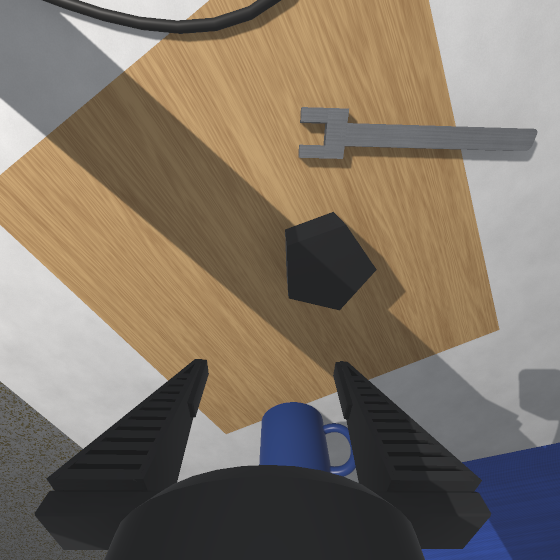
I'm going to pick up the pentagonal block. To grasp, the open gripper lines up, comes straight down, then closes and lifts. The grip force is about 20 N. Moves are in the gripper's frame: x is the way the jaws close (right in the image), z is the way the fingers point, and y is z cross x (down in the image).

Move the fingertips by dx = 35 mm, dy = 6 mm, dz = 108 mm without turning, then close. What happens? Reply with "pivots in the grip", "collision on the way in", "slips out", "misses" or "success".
success

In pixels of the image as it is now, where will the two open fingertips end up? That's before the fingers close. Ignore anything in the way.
[275, 284] and [347, 285]

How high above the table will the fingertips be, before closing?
12 mm
